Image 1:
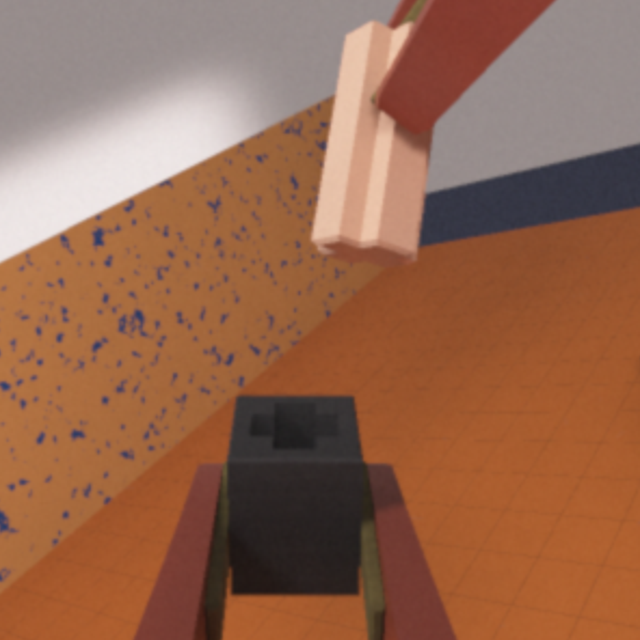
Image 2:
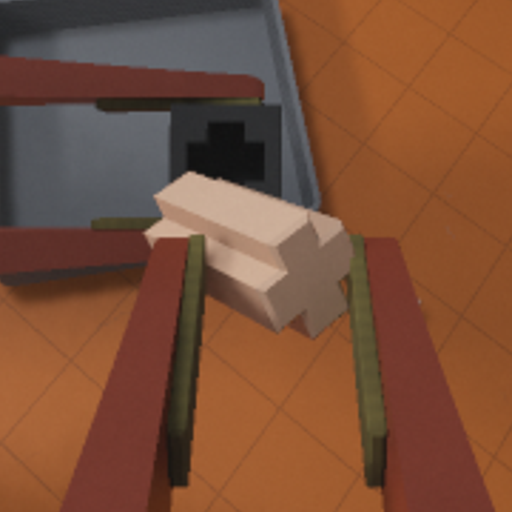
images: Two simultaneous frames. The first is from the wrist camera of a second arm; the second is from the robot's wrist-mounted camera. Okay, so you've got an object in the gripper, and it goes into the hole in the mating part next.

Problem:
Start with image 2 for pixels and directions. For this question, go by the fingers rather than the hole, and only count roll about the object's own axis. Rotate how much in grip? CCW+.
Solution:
-28°
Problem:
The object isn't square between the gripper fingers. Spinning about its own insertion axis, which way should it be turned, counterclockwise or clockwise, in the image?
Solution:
clockwise
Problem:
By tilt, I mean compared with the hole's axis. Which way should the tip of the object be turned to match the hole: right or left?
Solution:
Right
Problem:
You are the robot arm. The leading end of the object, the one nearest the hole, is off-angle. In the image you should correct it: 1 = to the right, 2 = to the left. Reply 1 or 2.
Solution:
1
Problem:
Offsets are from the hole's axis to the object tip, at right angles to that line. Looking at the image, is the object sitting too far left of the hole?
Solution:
Yes
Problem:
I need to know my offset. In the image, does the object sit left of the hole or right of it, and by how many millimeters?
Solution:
Left of it, 4 mm
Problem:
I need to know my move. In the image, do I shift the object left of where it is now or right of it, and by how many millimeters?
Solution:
Right of it, 4 mm
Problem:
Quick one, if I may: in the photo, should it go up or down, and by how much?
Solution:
Up, 9 mm
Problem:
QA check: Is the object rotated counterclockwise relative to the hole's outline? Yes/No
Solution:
Yes
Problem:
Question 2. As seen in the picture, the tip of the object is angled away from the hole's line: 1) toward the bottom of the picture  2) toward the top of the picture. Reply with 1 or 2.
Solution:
2
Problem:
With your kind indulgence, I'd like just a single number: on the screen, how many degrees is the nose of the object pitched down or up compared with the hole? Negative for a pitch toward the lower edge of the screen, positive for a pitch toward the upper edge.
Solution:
+10°
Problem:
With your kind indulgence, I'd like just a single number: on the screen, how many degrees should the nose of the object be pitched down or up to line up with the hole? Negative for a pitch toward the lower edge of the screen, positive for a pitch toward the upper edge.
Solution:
-10°
